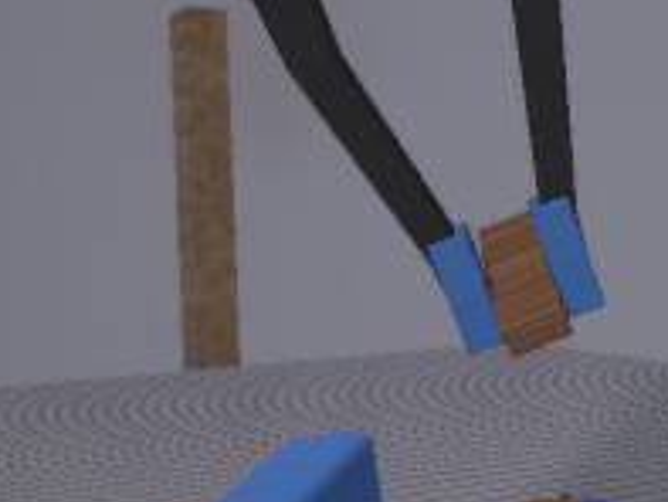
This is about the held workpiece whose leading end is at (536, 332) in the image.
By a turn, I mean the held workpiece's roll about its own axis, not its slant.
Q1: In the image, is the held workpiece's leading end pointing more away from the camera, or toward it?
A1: toward
